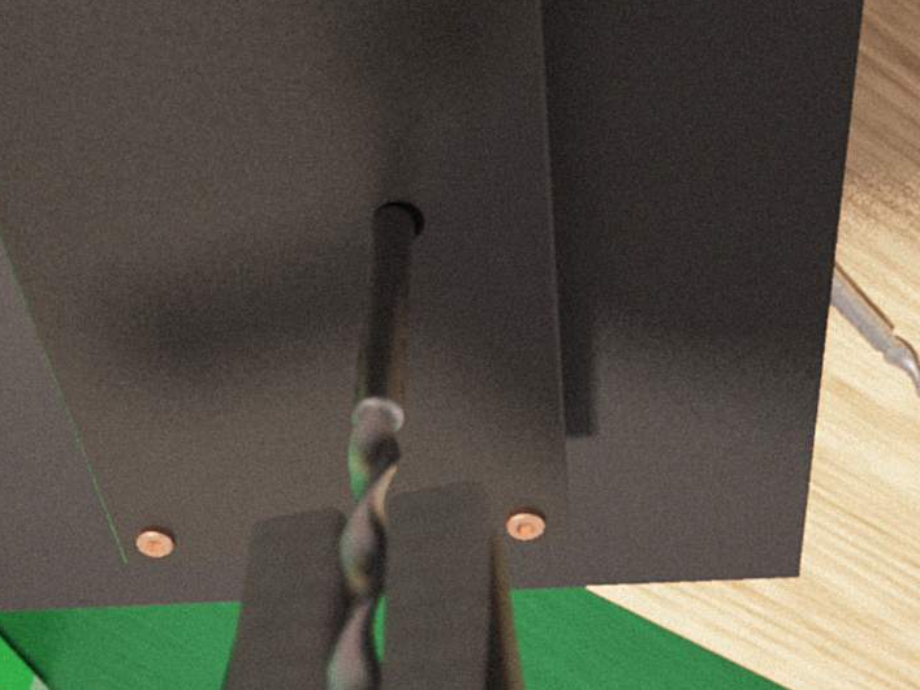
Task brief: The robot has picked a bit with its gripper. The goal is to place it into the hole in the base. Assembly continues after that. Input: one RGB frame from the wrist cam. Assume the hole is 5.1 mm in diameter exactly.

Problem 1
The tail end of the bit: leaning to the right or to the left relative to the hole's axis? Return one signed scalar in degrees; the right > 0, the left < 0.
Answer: -0.5
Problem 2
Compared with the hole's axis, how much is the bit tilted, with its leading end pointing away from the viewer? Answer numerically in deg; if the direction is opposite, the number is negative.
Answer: +0.3
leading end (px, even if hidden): (392, 221)
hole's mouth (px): (398, 222)
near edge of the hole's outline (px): (399, 201)
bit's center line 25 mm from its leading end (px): (379, 398)
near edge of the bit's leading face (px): (393, 207)
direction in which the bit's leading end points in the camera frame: [0.05, -0.58, 0.81]
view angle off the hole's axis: 37.1 degrees
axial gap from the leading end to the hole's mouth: 0.2 mm
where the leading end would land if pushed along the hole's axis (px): (392, 220)
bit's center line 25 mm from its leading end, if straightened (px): (381, 399)
